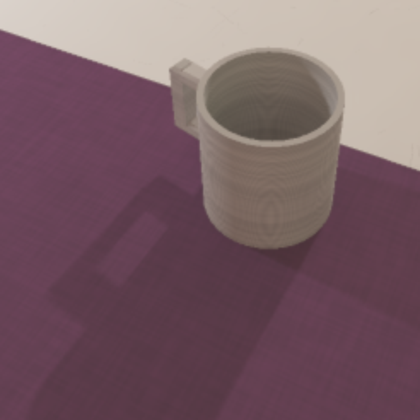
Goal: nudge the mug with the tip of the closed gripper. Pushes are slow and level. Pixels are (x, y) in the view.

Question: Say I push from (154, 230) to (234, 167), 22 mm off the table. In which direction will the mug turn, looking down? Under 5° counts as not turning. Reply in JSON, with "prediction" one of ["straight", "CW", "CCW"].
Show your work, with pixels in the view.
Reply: In the view, it goes mostly right.
The center of mass is at (259, 150). Projected to the push's height, it's at (259, 163).
The push's line passes above the center of mass.
Pushing right, above the center of mass, turns it clockwise.
Answer: {"prediction": "CW"}
